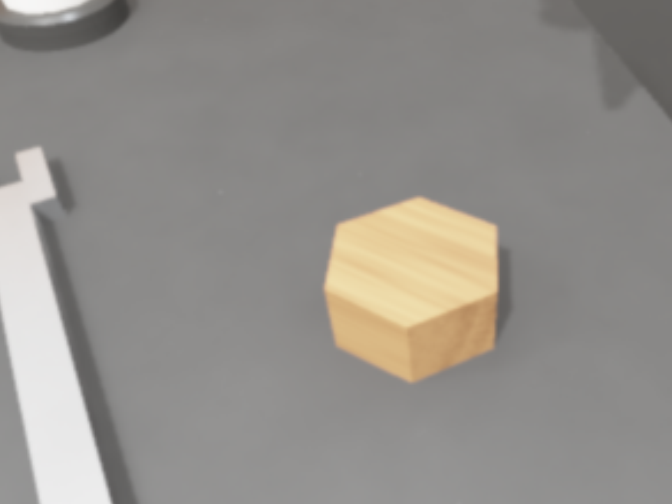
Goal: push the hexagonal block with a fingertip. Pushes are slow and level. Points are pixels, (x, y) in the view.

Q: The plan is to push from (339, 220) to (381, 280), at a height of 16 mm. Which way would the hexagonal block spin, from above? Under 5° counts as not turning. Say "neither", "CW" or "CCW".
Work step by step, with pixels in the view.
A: In the view, it goes mostly down.
The center of mass is at (415, 286).
The push's line passes left of the center of mass.
Pushing down, left of the center of mass, turns it counterclockwise.
Answer: CCW
